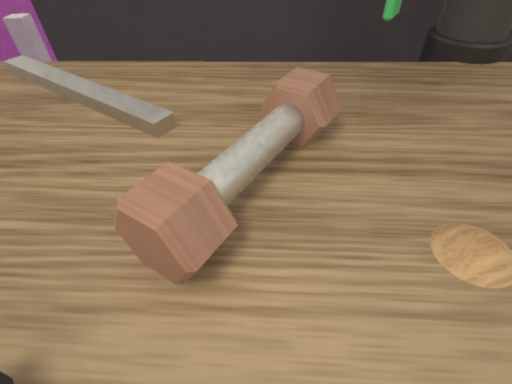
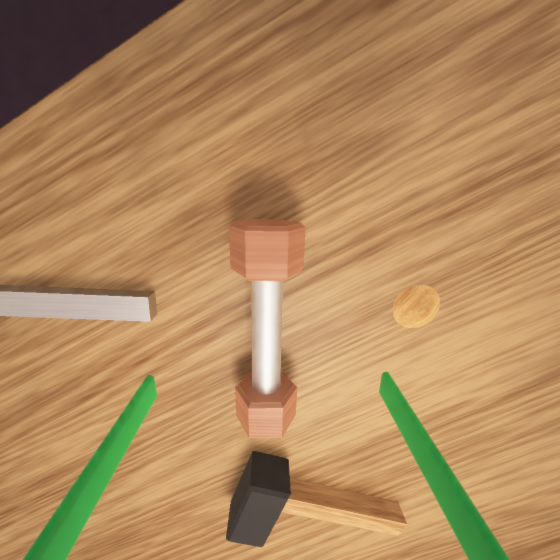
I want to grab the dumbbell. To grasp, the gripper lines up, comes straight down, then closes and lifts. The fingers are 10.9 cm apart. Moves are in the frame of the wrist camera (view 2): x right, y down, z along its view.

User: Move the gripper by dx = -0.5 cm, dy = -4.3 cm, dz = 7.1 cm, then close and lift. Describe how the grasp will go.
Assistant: It swings in the fingers, since they grip too far from its center of mass.
